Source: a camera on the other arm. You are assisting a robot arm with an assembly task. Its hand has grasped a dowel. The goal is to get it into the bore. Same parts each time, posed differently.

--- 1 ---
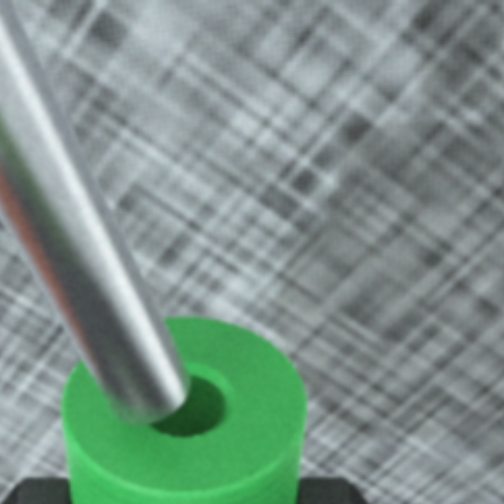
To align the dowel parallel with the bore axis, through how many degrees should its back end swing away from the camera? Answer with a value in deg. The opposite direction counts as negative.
0
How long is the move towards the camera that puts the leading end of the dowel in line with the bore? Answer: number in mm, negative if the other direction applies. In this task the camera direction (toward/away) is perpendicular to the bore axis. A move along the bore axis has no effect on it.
-2.3
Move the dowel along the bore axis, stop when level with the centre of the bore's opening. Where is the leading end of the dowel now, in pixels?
(151, 418)

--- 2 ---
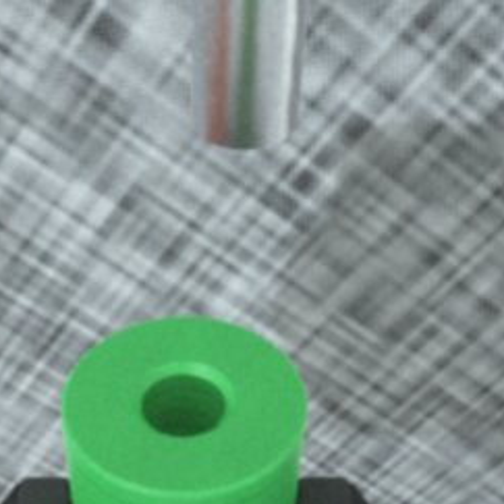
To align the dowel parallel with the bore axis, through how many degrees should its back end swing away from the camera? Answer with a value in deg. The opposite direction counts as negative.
0
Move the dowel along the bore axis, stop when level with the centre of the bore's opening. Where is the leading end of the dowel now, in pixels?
(230, 398)

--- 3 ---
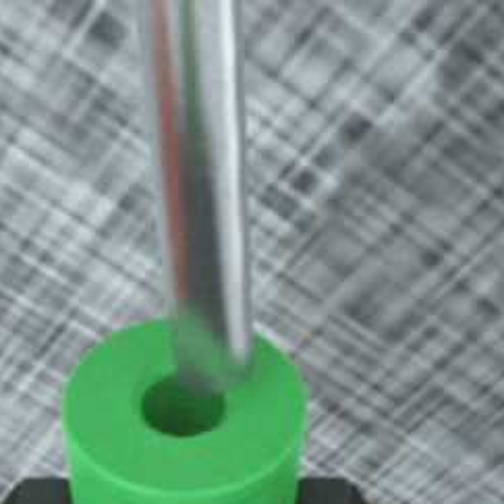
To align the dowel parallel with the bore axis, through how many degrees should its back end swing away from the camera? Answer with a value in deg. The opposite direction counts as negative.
-2
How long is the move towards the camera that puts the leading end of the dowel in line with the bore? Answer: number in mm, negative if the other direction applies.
3.4
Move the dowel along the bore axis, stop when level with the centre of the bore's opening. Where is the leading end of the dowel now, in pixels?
(213, 371)
